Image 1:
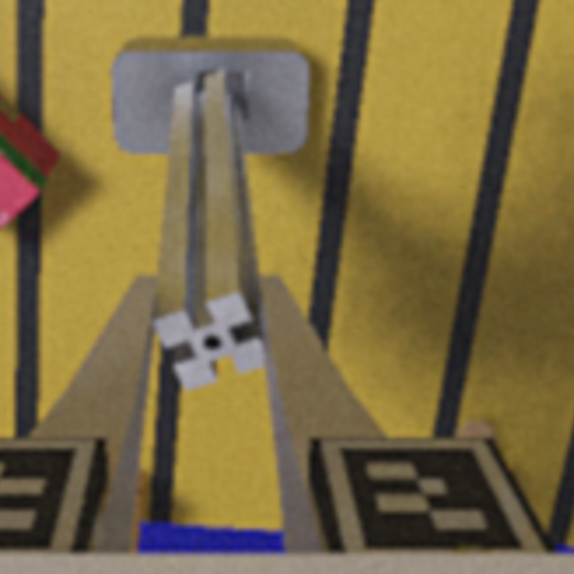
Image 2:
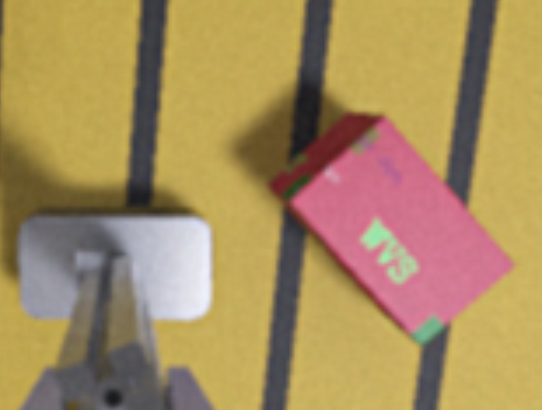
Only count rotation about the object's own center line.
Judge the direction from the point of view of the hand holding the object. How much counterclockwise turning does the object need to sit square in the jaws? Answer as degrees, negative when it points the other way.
-21
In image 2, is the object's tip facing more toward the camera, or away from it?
Away
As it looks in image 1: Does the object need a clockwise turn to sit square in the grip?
Yes
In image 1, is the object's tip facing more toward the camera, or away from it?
Away
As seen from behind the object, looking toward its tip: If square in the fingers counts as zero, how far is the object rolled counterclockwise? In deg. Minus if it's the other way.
21
